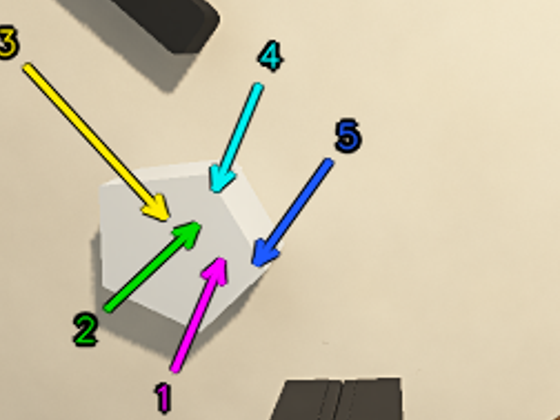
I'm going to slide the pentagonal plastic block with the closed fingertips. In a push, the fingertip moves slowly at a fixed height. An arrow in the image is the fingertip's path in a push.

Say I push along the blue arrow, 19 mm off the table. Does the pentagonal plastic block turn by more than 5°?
Yes
